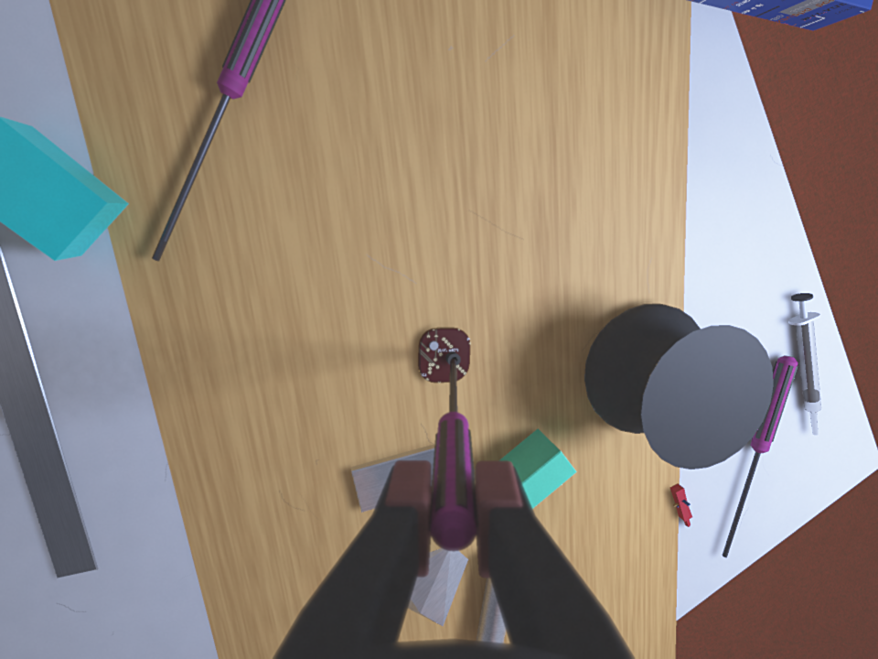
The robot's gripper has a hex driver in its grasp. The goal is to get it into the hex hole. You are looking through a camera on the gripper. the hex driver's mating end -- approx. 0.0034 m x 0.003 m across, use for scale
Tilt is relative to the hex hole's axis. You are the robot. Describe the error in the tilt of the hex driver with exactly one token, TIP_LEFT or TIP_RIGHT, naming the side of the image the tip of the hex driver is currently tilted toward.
TIP_RIGHT

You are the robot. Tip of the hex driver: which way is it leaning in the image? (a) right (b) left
a

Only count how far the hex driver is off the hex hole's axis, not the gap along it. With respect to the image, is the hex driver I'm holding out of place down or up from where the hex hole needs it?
up

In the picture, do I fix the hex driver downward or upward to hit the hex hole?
Fix it downward in the picture.

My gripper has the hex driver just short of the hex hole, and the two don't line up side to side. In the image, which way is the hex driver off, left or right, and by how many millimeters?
Left, 2.9 mm
